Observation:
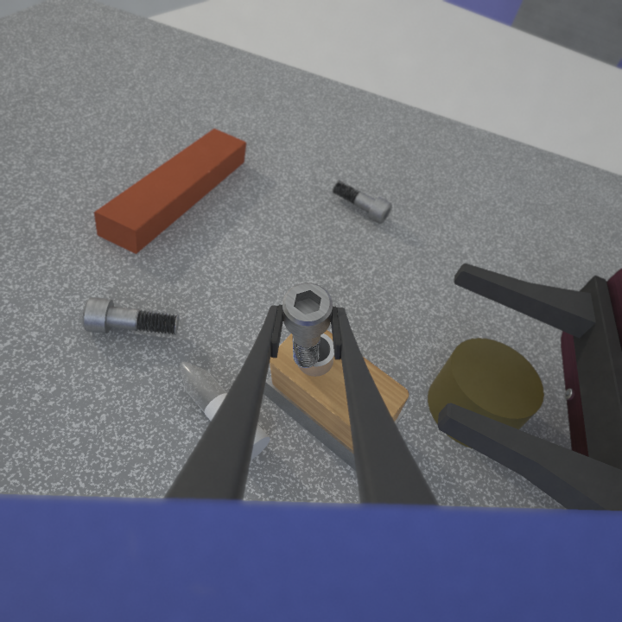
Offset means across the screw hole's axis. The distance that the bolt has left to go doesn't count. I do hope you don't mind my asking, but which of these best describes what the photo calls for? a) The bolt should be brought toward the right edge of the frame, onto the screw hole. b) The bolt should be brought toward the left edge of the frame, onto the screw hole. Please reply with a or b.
a

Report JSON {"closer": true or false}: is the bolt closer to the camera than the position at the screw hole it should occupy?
{"closer": true}

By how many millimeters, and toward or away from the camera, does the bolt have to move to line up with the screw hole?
3.5 mm away from the camera.
